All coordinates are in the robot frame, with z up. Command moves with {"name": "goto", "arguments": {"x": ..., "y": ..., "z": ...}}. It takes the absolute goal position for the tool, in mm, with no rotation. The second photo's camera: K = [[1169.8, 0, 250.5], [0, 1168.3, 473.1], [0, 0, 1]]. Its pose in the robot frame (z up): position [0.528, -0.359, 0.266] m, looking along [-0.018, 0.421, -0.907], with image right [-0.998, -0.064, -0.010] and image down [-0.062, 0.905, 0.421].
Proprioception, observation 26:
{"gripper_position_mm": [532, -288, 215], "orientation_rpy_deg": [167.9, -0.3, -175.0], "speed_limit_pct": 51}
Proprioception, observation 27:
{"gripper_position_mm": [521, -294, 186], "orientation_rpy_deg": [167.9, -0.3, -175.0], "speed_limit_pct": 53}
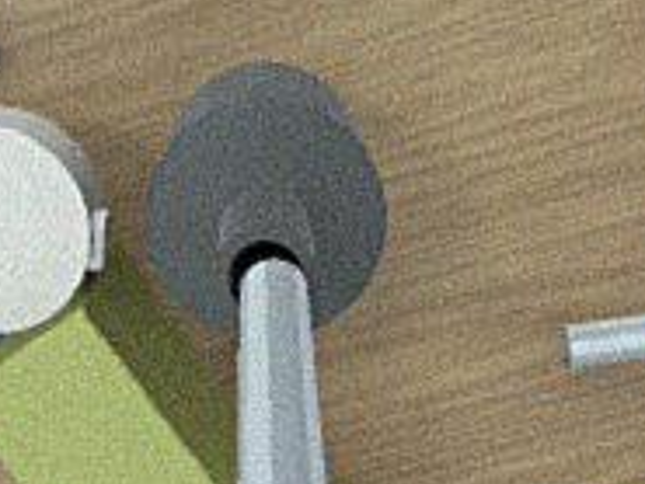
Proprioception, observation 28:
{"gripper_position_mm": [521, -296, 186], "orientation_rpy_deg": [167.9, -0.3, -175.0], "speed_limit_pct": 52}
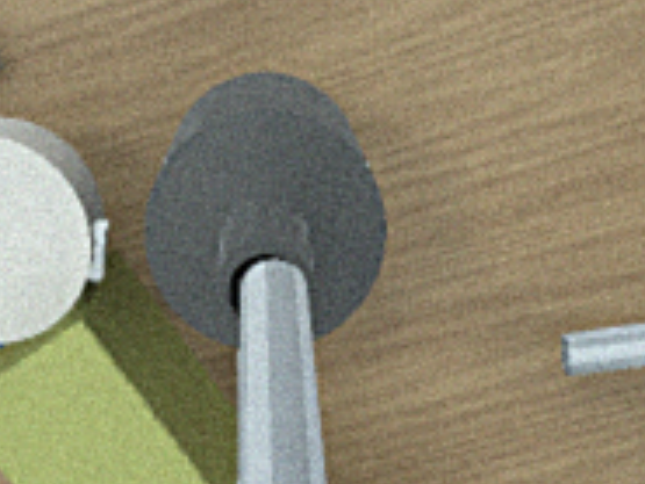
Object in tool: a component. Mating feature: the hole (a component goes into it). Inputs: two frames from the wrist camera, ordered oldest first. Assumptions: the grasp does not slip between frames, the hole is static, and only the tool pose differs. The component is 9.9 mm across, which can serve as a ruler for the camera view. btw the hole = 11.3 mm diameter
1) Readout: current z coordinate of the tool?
186 mm

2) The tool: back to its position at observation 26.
{"name": "goto", "arguments": {"x": 532, "y": -288, "z": 215}}
